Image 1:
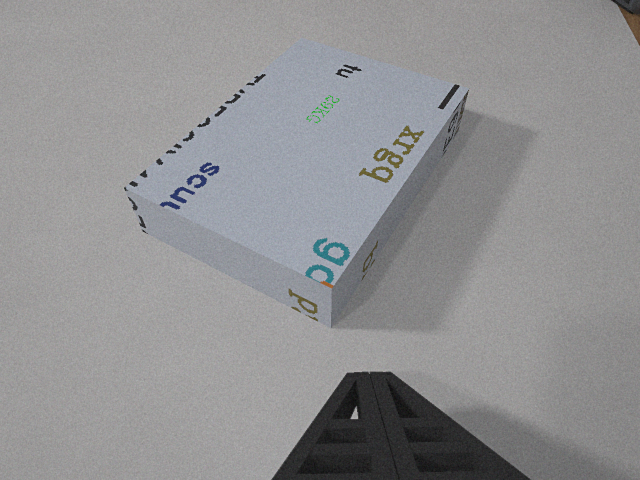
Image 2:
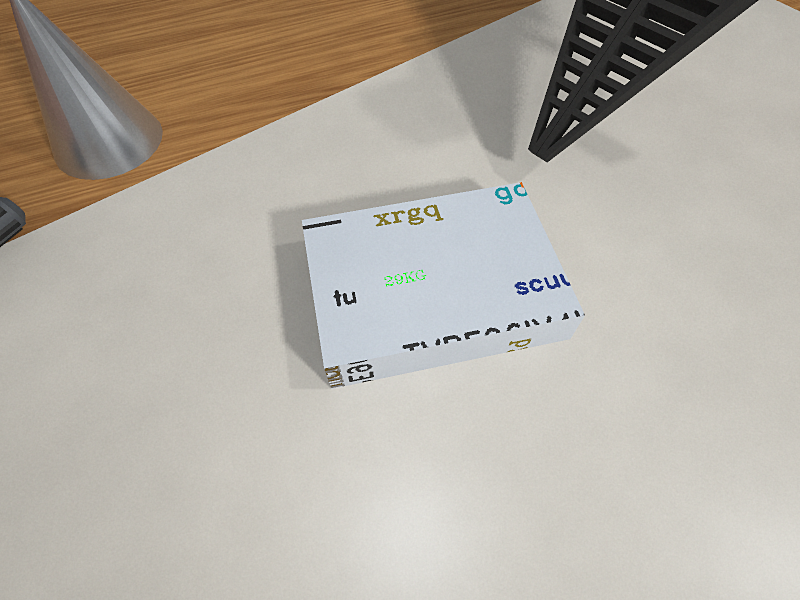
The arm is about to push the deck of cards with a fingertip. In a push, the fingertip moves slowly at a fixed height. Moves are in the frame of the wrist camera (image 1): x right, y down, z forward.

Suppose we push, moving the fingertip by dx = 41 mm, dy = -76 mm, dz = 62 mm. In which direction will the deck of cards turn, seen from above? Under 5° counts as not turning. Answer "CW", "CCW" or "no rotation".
no rotation

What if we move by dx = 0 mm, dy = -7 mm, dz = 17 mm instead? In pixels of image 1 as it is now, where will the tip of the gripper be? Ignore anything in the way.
[361, 335]
